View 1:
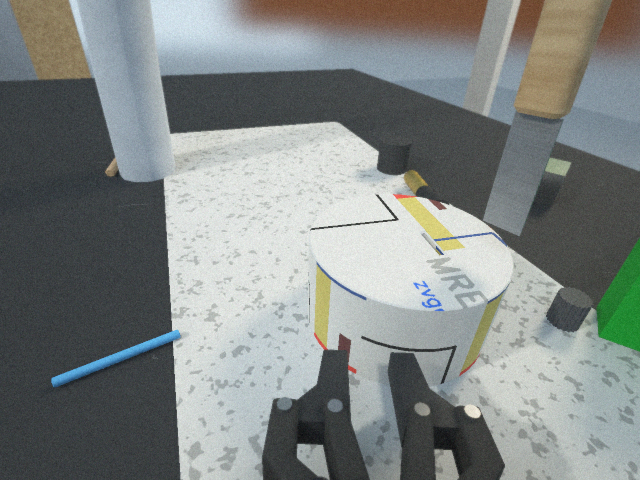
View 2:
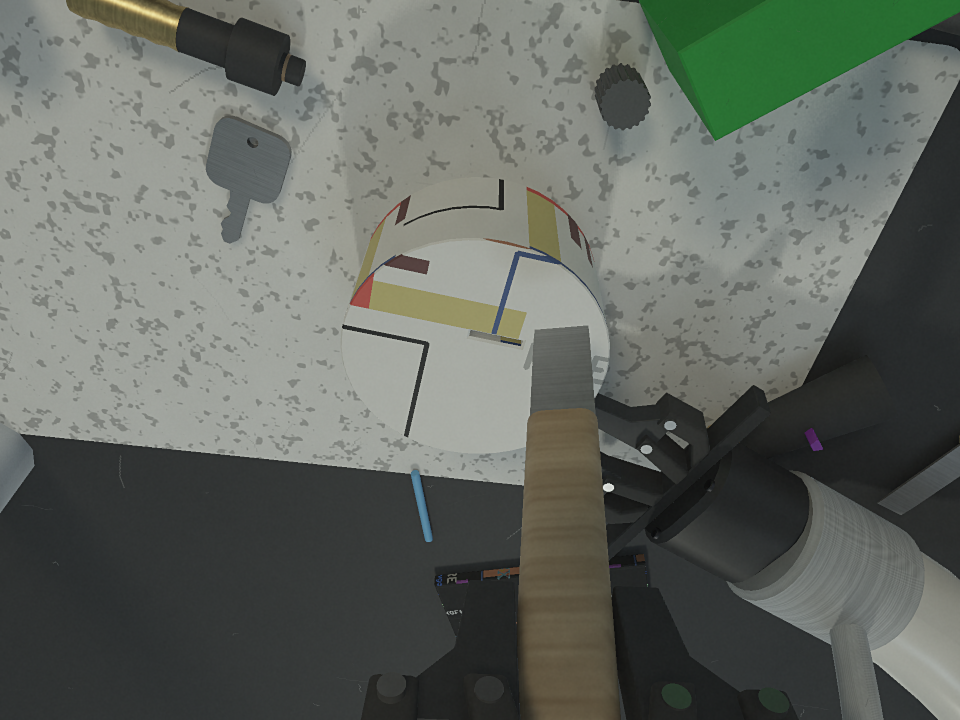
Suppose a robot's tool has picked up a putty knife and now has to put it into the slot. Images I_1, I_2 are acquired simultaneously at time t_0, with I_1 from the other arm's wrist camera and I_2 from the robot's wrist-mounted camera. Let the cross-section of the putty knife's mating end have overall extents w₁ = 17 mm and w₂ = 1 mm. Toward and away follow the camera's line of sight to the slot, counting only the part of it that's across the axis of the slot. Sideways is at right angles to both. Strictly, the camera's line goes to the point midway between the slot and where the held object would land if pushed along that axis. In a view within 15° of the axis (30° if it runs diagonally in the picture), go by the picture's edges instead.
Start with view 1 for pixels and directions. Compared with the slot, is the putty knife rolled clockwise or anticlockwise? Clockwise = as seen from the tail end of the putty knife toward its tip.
Anticlockwise
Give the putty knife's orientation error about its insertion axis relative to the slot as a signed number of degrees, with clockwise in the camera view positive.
-22°
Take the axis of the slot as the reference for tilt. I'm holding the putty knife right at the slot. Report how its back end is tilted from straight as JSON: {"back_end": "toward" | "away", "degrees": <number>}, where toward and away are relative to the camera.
{"back_end": "away", "degrees": 5}
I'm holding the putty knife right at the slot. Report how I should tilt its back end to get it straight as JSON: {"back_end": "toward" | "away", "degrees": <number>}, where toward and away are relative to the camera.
{"back_end": "toward", "degrees": 5}
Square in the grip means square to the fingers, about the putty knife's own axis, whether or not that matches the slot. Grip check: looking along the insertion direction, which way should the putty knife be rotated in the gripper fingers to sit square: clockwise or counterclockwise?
Clockwise
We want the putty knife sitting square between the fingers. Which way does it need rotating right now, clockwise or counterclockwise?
It needs rotating clockwise, by 11°.
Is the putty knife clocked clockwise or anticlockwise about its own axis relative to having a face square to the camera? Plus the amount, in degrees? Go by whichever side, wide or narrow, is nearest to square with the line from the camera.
Clockwise, 23 deg
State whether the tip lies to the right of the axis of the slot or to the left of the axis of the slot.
Right
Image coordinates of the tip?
(500, 227)
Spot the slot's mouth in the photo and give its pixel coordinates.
(432, 242)
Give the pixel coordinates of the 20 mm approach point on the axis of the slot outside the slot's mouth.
(441, 205)
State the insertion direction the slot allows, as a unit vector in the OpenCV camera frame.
[-0.04, 0.83, 0.55]
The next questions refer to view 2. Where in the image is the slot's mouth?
(496, 339)
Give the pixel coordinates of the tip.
(561, 328)
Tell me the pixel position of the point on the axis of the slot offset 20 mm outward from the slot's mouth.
(495, 375)
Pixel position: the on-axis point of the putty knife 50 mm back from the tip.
(562, 431)
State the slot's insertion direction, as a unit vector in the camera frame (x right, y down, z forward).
[0.03, -0.61, 0.79]
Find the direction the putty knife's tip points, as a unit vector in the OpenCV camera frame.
[0.09, -0.56, 0.82]
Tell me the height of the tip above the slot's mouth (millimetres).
16 mm
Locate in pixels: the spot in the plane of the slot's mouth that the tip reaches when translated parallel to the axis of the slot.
(558, 301)
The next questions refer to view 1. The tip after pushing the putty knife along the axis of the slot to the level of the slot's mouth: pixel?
(490, 257)
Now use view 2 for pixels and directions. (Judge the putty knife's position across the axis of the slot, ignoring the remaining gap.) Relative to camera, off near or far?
Near
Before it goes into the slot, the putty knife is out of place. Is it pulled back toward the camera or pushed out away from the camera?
Pulled back
